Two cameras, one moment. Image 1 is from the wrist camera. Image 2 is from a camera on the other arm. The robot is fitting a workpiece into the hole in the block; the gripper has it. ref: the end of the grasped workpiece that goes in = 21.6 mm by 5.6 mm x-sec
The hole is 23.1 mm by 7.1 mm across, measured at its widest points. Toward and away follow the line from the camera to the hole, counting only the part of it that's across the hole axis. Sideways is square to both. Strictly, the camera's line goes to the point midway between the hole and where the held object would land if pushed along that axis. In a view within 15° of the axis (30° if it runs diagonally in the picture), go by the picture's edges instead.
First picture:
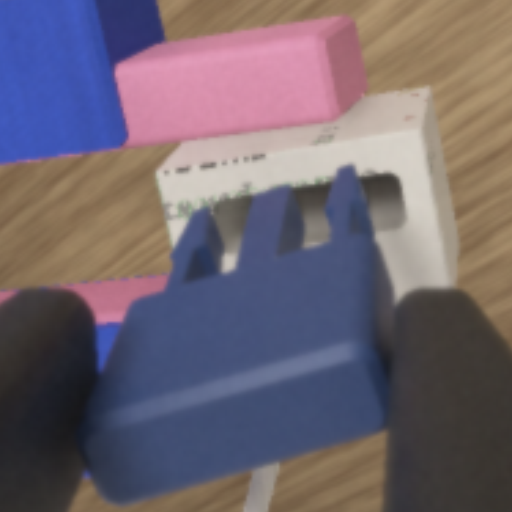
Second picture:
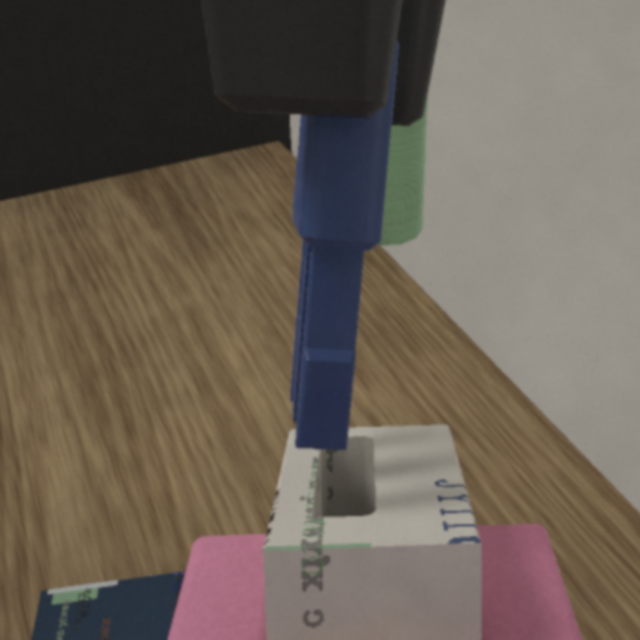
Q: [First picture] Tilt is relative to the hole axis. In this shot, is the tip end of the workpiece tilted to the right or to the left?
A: It's tilted to the left.

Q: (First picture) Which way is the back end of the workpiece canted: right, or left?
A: It's canted right.

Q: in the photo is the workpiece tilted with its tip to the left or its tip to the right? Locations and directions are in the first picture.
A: left

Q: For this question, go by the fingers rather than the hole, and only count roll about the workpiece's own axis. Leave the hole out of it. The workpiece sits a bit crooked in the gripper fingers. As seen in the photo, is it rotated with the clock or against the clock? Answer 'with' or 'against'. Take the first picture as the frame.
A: against

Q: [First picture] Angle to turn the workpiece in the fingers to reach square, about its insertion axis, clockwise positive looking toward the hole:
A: +16.9°

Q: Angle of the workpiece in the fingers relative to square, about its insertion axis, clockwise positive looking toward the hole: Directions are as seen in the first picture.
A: -16.9°

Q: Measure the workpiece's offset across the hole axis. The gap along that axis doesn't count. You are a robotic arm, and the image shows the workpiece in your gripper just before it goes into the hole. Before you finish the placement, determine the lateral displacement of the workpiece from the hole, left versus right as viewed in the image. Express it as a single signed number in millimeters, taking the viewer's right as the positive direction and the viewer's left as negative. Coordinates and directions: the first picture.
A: -3.4 mm

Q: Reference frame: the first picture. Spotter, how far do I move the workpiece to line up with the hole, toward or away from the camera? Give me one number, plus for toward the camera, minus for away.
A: -1.7 mm

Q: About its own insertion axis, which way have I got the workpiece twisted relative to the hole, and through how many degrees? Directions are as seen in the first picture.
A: Counterclockwise, through 6.5 degrees.

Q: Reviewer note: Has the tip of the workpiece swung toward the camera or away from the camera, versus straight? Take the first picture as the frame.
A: The tip has swung 3.1° toward the camera.
